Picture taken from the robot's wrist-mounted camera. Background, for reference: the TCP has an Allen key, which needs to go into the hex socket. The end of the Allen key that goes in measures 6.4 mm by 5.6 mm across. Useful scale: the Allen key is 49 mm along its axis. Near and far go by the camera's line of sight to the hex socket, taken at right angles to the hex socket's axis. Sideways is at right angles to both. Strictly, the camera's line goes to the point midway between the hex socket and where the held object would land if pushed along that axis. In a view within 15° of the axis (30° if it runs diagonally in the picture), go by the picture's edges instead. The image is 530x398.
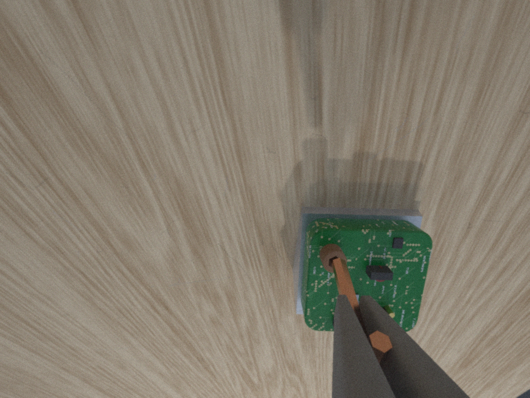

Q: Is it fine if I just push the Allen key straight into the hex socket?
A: No. Tilt the Allen key's back end 9 degrees right and 15 degrees to the near side, pivoting on its tip. Shift the Allen key 1 mm left and 2 mm to the far side. Then guide it straight in.
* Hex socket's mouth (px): (335, 262)
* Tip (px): (338, 262)
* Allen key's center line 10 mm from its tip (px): (343, 279)
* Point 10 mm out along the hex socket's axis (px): (340, 273)
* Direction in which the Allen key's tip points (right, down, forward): [0.02, -0.55, 0.84]
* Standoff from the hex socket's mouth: 5 mm
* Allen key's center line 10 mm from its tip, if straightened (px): (344, 273)
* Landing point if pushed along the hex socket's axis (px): (335, 257)
